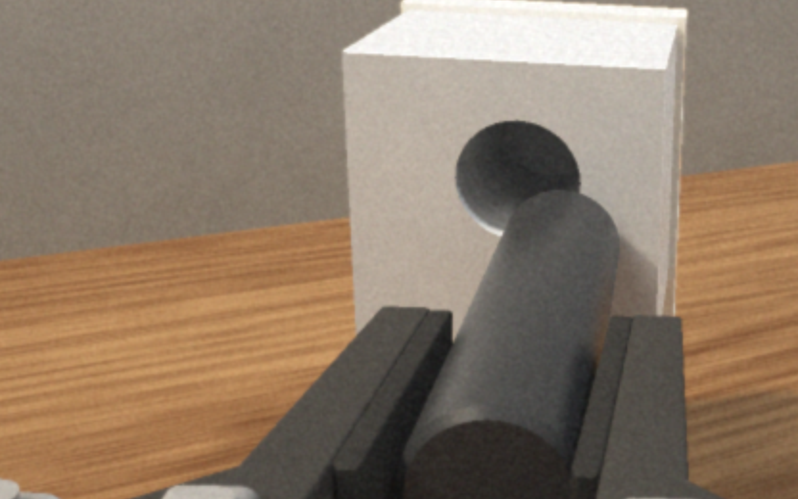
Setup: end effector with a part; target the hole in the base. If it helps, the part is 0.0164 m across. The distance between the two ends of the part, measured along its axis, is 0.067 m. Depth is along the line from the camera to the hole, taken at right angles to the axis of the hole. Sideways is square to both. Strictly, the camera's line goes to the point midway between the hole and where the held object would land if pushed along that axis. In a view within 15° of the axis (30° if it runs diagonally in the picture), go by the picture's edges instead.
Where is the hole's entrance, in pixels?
[518, 180]
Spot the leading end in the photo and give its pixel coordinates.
[562, 243]
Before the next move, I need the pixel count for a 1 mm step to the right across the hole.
7.2
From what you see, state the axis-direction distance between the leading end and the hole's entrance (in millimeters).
1.5
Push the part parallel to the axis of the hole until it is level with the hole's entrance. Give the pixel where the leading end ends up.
[563, 239]
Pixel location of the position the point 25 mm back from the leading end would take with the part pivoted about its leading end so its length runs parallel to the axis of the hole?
[533, 316]
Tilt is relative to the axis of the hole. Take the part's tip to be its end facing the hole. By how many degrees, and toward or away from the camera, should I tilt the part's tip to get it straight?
3 degrees, toward the camera.
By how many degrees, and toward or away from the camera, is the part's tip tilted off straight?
3 degrees, away from the camera.
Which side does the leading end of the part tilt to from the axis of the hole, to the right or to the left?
Left
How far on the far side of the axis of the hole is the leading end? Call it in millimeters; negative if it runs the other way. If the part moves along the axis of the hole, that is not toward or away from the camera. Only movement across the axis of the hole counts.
5.2
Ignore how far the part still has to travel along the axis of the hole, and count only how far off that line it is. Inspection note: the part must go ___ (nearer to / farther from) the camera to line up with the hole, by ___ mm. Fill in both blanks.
Nearer to, 5.2 mm
